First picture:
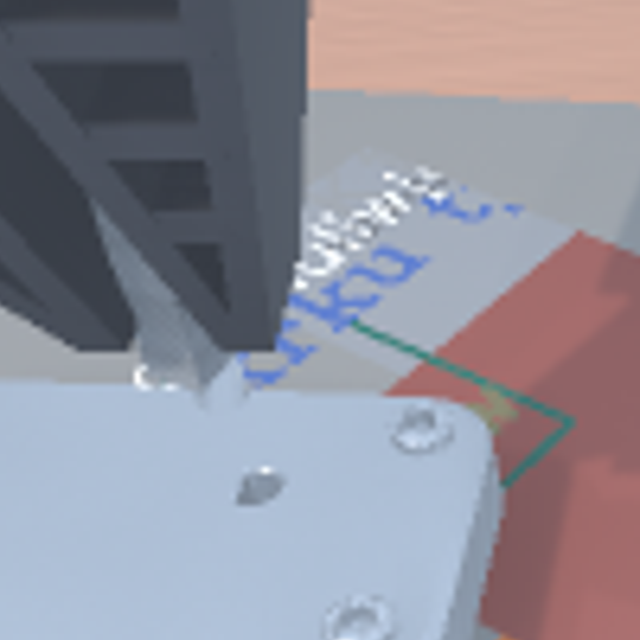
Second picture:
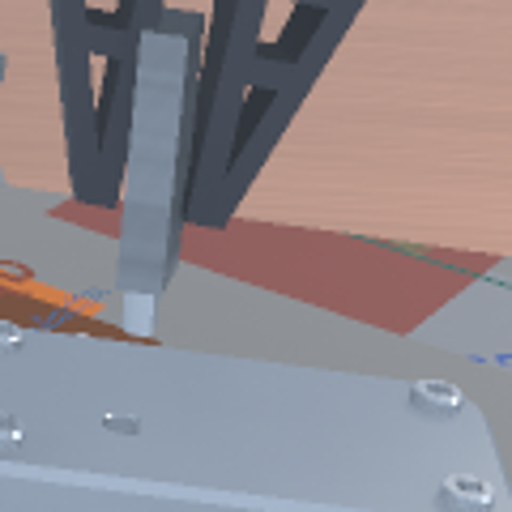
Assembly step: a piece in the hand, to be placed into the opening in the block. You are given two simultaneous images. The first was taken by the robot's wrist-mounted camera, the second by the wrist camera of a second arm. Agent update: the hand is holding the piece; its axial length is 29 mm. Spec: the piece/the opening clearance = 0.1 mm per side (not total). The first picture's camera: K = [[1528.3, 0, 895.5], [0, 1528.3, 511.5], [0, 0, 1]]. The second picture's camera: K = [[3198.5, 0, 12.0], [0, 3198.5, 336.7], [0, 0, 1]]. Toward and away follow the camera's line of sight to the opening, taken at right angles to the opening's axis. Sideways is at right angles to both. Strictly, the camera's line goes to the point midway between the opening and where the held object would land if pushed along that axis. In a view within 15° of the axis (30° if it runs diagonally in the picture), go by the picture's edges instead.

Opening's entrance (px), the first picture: (255, 486)
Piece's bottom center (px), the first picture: (222, 397)
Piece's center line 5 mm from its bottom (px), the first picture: (208, 348)
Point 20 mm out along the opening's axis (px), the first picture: (182, 286)
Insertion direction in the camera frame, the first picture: [-0.05, 0.69, 0.73]
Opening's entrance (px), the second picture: (123, 424)
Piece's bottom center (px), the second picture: (142, 329)
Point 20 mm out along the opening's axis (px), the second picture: (161, 222)
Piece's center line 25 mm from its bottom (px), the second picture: (169, 64)
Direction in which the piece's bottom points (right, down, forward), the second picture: [-0.08, 0.92, 0.37]
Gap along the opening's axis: 9.5 mm
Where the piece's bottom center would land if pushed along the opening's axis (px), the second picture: (124, 423)
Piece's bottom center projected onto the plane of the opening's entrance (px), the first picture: (254, 487)
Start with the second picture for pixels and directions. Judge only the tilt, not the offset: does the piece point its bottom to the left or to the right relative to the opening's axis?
Right
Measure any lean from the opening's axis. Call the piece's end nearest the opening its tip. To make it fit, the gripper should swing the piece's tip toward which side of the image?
Left
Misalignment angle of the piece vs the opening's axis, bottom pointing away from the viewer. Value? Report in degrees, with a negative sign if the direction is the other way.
-1
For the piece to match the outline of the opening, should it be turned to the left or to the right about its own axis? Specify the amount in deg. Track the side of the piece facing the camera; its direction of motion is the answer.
Can't tell exactly from this view: probably between 8° left and 31° right. I'd look again from closer, or from another side.
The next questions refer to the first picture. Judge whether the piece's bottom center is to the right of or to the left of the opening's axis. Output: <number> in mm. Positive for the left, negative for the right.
0.1
